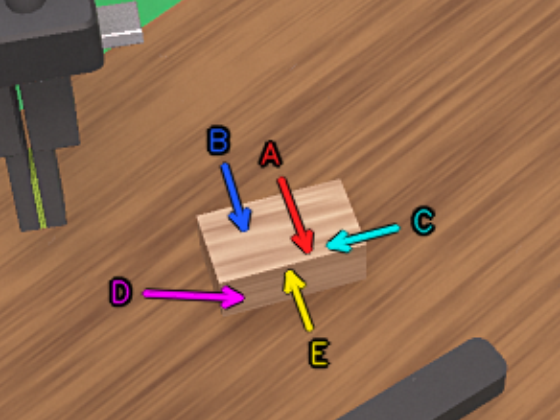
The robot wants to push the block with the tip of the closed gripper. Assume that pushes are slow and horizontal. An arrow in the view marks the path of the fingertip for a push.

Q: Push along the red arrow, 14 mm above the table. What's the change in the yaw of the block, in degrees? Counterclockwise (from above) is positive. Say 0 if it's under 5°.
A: -26
